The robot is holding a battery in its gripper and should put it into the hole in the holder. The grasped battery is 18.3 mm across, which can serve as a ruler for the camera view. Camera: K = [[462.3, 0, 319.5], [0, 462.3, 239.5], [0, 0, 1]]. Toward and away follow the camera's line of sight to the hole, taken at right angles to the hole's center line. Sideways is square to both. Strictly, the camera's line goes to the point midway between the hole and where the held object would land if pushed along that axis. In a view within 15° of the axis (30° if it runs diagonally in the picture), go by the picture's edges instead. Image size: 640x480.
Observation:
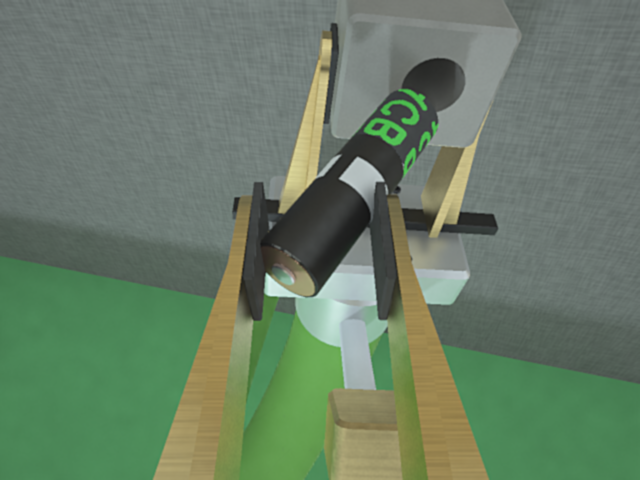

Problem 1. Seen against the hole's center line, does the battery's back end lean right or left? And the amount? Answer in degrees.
Left, 32°
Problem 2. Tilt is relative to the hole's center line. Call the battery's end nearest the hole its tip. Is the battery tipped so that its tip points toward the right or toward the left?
Its tip points toward the right.
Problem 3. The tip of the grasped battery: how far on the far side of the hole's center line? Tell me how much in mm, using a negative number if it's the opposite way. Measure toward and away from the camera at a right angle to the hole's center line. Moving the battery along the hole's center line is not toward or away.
1.9
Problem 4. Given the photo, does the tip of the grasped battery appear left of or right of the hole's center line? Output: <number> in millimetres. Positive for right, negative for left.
-8.3
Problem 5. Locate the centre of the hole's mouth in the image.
(433, 87)
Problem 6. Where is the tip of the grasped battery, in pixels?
(410, 116)
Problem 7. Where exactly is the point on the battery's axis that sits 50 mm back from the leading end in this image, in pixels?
(320, 228)
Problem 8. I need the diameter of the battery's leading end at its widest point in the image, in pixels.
61 px
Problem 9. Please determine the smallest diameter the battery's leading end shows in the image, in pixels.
47 px
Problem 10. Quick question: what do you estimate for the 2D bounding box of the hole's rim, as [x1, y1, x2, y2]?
[401, 57, 465, 113]
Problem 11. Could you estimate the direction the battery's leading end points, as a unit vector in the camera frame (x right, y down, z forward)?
[0.54, -0.69, 0.48]
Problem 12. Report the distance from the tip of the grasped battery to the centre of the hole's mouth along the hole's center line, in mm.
7.9 mm
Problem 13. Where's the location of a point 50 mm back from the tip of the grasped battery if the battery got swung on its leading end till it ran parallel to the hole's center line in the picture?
(437, 248)
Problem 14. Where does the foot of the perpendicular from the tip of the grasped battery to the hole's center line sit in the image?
(437, 102)
